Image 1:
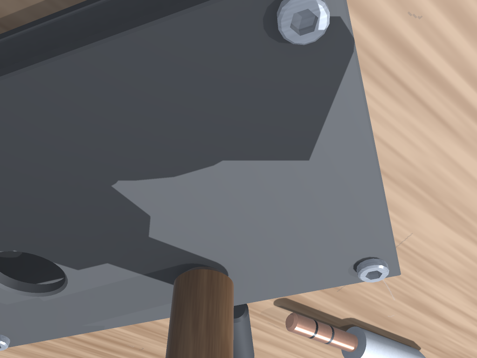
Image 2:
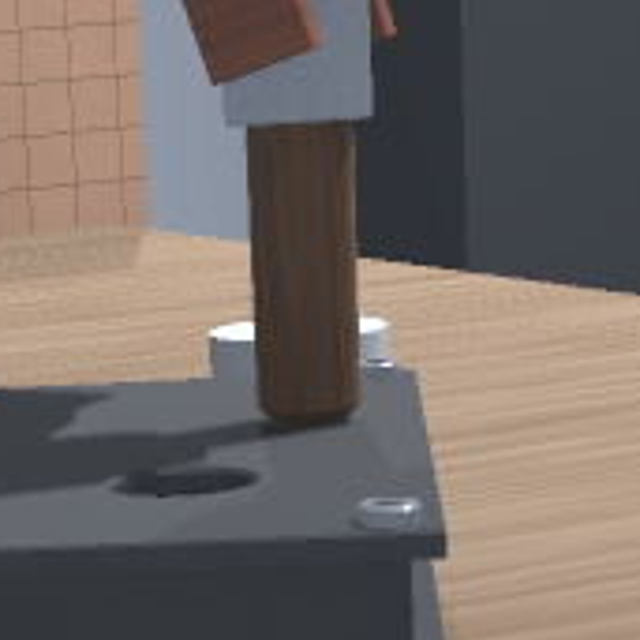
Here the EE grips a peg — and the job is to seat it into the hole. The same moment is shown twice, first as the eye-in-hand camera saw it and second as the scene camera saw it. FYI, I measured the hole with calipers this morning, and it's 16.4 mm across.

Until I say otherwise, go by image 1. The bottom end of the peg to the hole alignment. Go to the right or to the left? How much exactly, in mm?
Left, 36.8 mm

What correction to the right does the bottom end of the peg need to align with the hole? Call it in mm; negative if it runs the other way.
-36.8

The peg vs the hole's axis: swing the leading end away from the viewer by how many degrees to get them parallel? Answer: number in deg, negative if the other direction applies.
0

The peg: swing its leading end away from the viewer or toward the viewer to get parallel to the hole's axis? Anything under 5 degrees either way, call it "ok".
ok
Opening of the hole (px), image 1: [25, 275]
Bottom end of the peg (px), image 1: [204, 278]
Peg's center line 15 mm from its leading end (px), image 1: [200, 345]
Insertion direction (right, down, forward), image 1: [0.00, -0.71, 0.70]
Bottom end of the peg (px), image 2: [309, 420]
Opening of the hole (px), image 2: [181, 481]
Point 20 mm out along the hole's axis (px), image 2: [172, 301]
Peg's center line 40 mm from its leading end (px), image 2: [296, 88]
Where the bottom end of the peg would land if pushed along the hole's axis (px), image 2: [309, 421]
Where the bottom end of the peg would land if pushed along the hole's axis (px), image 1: [204, 277]
